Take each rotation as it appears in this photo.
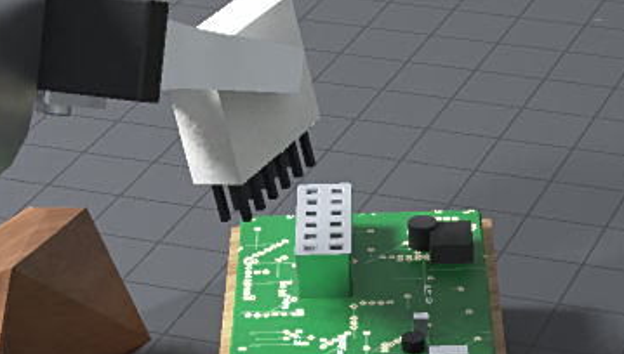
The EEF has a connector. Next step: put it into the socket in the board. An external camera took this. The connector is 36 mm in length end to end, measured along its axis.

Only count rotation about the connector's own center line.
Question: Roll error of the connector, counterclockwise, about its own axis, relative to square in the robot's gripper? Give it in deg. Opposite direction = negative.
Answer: 0
